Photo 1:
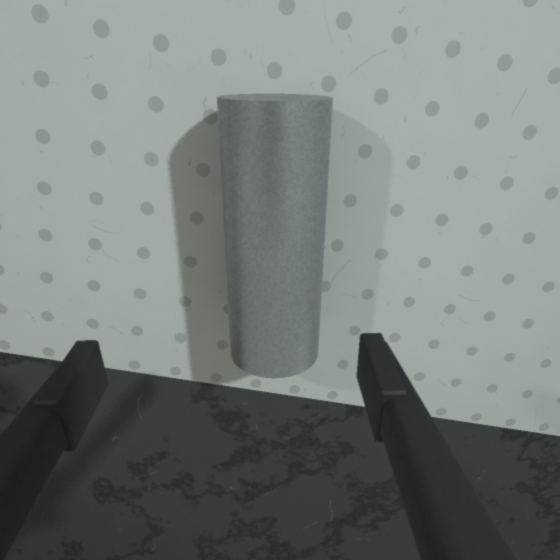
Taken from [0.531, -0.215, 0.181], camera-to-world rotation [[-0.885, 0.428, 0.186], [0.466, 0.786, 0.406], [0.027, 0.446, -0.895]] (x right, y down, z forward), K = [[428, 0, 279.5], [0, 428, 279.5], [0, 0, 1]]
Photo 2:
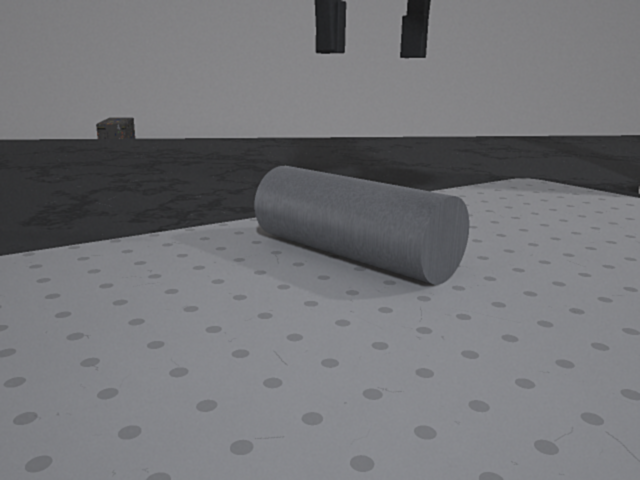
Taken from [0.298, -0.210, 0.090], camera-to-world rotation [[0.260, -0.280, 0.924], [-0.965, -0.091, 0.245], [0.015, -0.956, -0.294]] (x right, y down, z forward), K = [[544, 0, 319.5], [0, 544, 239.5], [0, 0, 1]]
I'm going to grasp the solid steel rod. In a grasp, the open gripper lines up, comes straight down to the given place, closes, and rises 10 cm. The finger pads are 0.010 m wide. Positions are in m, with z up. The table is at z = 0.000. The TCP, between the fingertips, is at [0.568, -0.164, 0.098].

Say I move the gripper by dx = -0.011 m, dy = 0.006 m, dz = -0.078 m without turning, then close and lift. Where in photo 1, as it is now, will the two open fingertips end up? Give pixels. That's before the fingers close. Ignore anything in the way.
[202, 242] and [352, 239]

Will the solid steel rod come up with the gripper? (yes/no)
yes

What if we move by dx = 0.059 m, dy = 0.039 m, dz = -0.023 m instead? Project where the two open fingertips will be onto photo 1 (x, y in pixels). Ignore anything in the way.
[61, 469] and [234, 463]

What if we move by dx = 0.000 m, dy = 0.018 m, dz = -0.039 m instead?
[178, 329] and [357, 324]

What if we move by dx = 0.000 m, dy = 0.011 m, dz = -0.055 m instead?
[175, 289] and [340, 285]

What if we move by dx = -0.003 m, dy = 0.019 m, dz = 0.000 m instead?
[161, 410] and [397, 403]
